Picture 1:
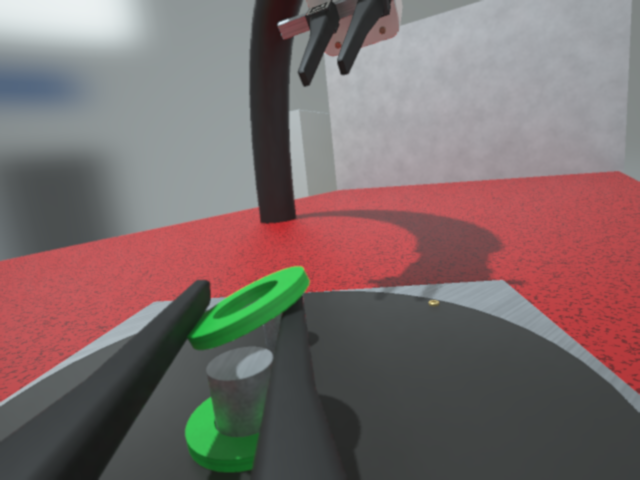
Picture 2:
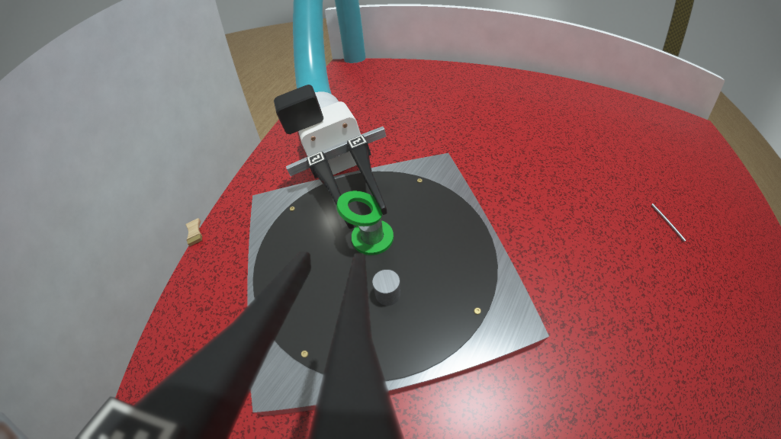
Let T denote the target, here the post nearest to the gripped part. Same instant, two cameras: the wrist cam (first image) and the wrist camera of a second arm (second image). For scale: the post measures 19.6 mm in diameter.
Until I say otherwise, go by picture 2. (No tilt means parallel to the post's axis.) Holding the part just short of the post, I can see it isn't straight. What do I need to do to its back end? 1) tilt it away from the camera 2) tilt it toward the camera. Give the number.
2
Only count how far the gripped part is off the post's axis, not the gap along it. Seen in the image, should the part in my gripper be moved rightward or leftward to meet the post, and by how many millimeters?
Rightward, 6.8 mm
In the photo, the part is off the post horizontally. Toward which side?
The left side
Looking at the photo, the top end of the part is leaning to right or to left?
right
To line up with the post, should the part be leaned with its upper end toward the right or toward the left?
Its upper end should be leaned toward the left.
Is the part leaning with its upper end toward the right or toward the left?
Its upper end is leaning toward the right.
